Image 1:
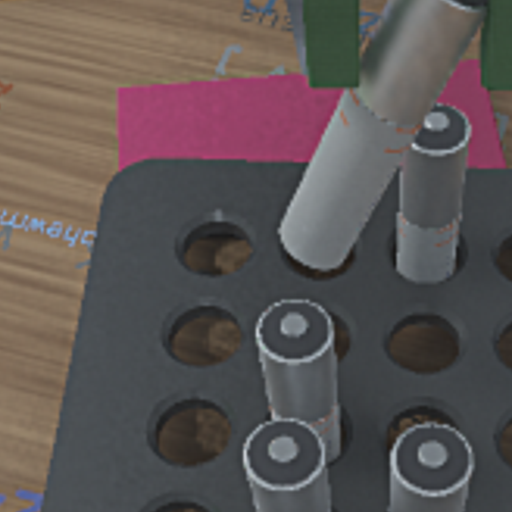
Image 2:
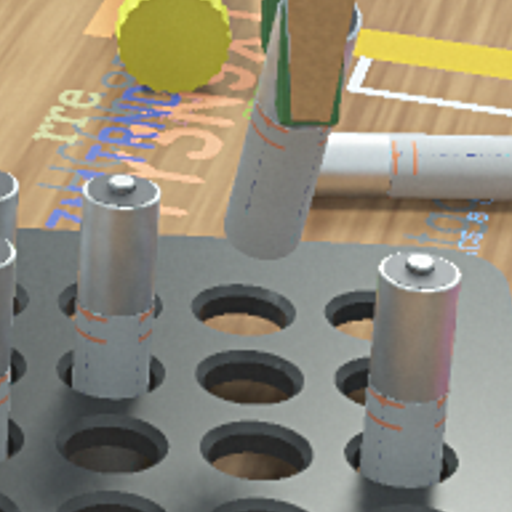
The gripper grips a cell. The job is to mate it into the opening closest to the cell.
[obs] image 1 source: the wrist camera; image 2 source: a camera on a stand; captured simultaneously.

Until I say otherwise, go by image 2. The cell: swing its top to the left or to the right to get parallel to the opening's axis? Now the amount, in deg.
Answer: 6.6° left
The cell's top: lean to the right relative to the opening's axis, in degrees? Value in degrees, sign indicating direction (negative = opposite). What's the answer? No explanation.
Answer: 6.6
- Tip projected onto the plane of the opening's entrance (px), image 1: x=320, y=335
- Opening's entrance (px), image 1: x=314, y=334
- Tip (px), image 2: x=262, y=230
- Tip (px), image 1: x=312, y=242
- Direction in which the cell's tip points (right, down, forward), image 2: [-0.11, 0.69, 0.71]
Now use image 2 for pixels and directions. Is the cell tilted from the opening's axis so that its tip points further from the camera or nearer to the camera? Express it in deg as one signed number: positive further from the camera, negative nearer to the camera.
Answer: 23.6
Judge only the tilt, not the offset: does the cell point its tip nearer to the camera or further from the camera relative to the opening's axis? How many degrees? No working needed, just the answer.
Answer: 23.6° further
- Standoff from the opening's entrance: 23 mm
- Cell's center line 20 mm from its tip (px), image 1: x=366, y=139
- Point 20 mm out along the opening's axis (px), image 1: x=307, y=256
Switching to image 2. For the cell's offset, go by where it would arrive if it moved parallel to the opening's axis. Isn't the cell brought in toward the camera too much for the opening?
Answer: Yes
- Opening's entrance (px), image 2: x=249, y=377
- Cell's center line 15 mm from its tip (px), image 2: x=280, y=160
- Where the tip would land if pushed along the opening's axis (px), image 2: x=250, y=380
